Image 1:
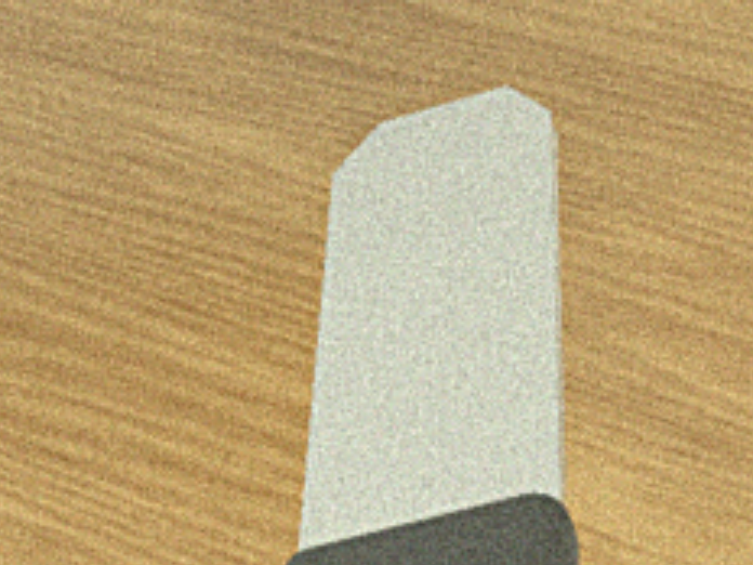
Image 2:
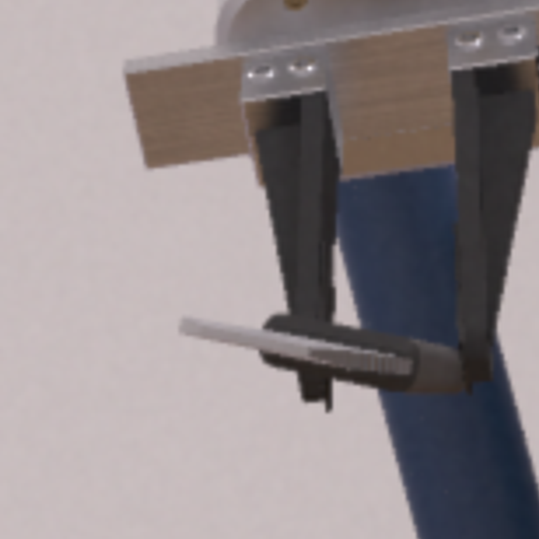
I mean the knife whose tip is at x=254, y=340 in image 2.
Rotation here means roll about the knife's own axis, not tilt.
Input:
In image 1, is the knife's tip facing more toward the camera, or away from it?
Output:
away
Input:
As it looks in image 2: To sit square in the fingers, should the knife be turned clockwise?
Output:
no
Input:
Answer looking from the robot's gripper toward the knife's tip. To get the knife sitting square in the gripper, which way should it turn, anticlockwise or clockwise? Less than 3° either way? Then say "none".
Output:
clockwise
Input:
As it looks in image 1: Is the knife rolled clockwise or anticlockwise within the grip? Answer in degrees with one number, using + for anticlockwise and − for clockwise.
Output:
18.6
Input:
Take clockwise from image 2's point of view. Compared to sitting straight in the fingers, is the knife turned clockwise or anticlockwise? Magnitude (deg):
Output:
18.6° clockwise
